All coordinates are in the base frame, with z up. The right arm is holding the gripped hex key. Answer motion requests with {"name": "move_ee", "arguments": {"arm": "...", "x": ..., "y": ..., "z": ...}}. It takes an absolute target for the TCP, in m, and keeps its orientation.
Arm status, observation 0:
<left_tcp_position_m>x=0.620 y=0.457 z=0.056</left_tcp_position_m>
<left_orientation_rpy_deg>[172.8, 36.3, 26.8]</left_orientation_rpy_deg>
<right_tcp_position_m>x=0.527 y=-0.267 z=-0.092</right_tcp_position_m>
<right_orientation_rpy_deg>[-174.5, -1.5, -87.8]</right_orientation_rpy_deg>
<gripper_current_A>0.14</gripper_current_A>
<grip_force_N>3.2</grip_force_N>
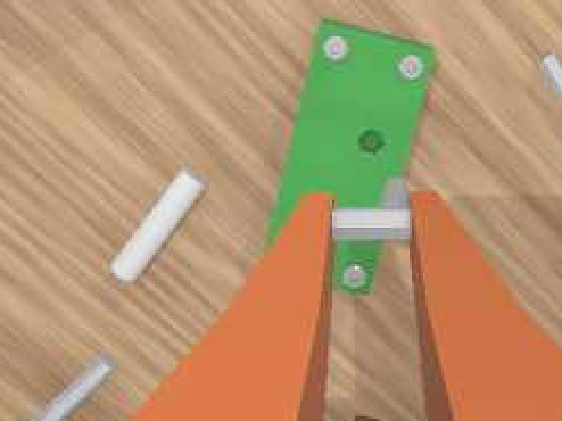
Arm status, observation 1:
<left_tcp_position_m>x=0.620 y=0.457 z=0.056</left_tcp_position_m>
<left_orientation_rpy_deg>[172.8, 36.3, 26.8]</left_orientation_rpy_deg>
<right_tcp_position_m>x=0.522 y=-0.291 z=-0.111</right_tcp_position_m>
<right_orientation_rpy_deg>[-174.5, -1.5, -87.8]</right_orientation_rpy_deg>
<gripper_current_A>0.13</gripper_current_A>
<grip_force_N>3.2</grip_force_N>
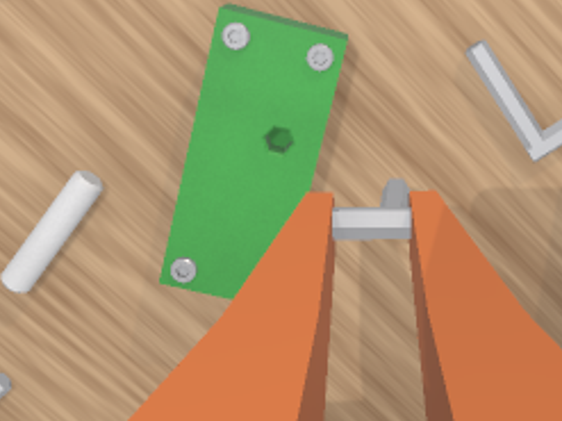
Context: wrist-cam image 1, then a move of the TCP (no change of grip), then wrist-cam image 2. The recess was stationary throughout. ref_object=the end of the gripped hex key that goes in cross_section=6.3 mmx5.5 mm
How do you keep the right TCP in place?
{"name": "move_ee", "arguments": {"arm": "right", "x": 0.522, "y": -0.291, "z": -0.111}}
